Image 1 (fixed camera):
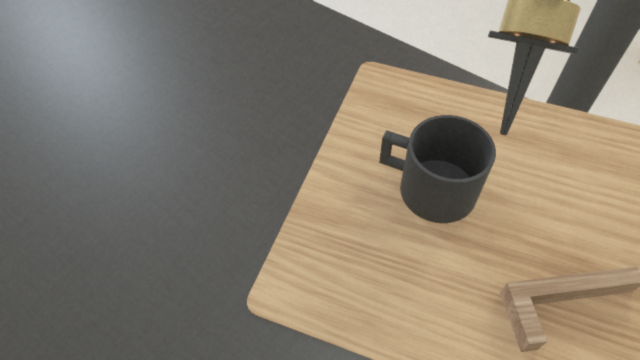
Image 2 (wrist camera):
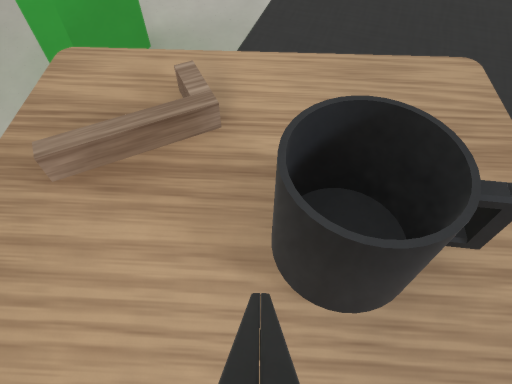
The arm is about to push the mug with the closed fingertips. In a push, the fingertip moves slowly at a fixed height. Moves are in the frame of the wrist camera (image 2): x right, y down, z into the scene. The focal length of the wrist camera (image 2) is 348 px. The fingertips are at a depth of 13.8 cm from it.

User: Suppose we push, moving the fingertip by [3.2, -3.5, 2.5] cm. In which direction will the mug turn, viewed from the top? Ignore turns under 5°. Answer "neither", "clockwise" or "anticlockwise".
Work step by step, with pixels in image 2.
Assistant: The push goes from [260, 297] to [327, 207].
In image 2, it goes mostly up.
The center of mass is at [363, 216]. Projected to the push's height, it's at [374, 192].
The push's line passes left of the center of mass.
Pushing up, left of the center of mass, turns it clockwise.
Answer: clockwise

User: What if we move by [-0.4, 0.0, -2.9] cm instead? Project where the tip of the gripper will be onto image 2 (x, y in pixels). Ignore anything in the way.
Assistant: [247, 324]
